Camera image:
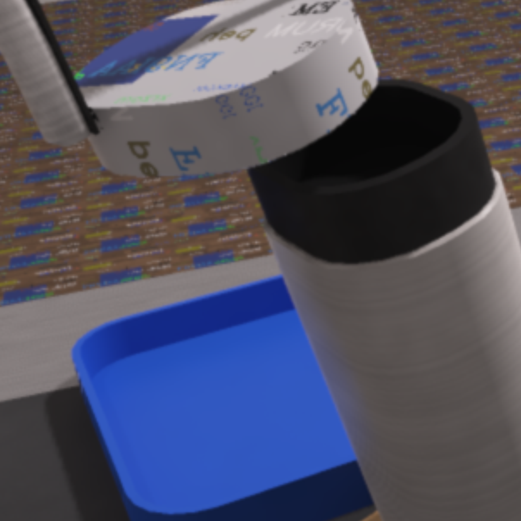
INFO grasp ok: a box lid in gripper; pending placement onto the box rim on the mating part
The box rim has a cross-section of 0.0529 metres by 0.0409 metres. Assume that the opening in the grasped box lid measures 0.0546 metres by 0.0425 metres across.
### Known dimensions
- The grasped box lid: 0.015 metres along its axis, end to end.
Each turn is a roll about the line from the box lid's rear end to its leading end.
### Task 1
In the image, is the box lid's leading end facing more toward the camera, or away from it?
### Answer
away

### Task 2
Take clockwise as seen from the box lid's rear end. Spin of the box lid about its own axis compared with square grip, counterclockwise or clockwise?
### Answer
counterclockwise
